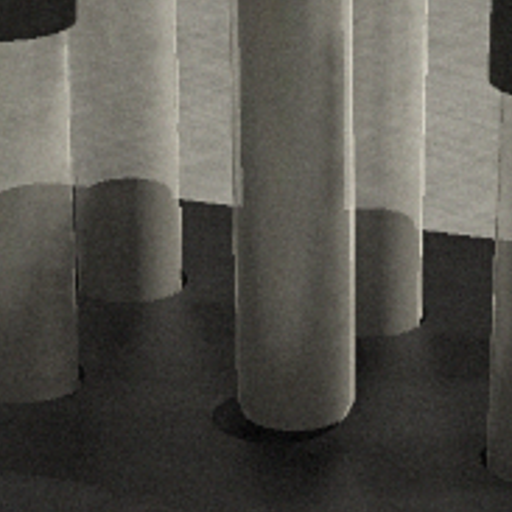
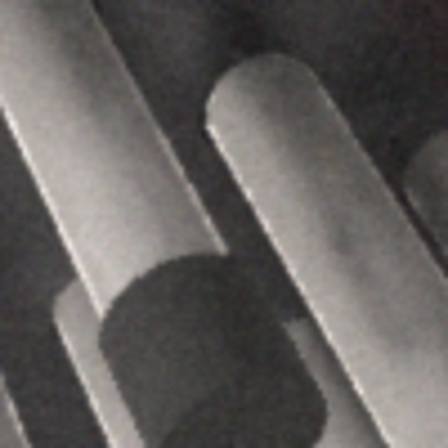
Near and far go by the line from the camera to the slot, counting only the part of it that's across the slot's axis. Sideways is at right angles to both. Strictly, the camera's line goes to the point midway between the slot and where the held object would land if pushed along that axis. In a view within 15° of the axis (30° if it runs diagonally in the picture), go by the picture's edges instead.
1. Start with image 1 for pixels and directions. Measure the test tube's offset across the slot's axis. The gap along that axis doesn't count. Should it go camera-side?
No.
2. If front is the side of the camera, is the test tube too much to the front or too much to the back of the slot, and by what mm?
Too much to the front, 2 mm.
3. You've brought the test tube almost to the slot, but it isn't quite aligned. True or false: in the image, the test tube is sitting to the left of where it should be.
False
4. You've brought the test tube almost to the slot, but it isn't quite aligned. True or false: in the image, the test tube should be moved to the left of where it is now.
True
